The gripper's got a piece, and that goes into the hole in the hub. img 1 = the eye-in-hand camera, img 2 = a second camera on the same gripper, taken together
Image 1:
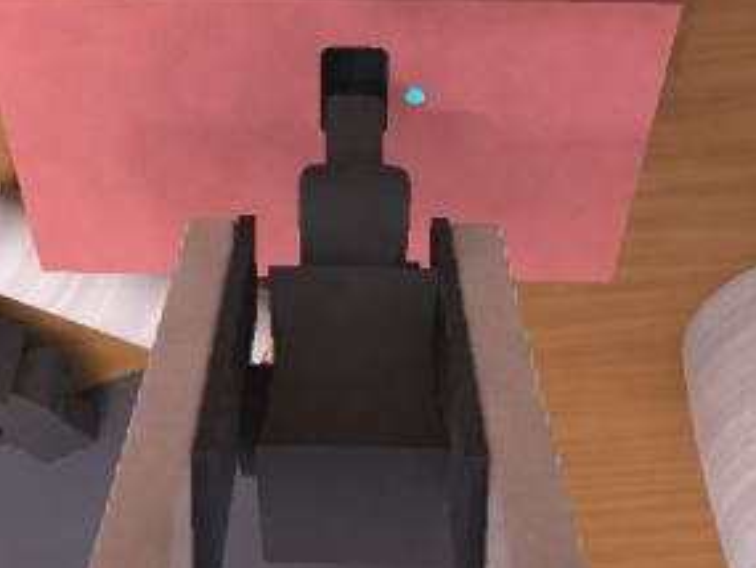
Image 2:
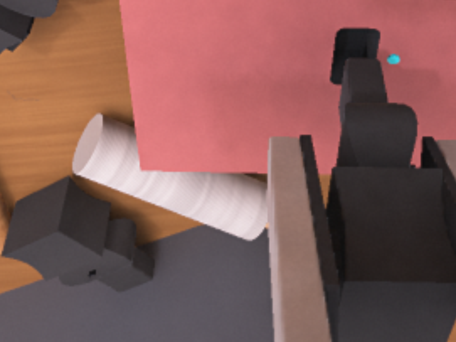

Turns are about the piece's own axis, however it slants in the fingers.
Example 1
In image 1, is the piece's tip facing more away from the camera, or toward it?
Away

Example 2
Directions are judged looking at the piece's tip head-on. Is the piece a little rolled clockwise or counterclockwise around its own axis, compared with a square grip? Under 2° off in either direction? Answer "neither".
neither
